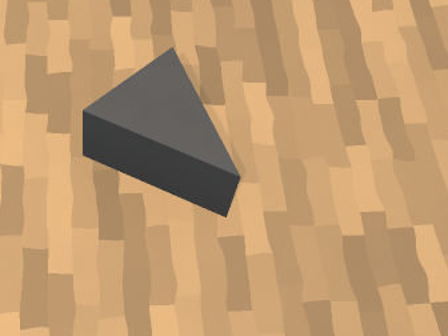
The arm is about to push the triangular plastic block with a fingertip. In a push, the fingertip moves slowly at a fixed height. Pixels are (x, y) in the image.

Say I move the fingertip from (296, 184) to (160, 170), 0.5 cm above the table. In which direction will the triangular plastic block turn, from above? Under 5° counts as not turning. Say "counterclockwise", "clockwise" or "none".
clockwise
